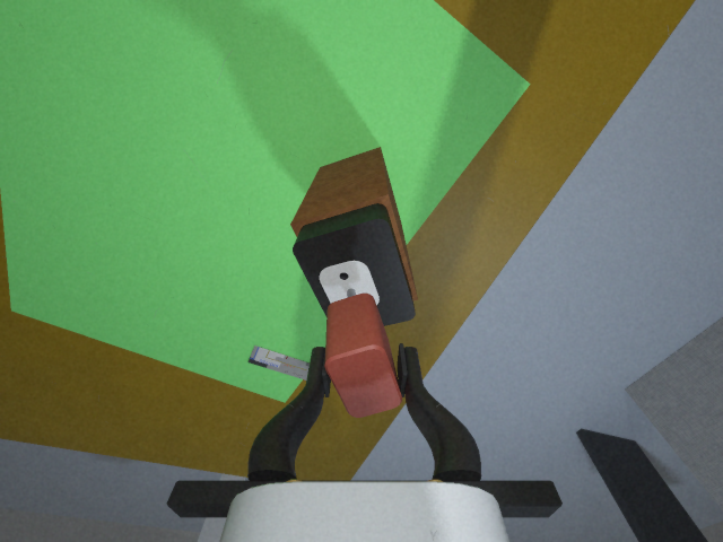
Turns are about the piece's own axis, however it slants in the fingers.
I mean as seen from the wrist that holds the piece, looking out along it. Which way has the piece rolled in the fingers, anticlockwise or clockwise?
Anticlockwise
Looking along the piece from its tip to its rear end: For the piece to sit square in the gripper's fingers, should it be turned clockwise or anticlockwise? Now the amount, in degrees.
Anticlockwise, 17°
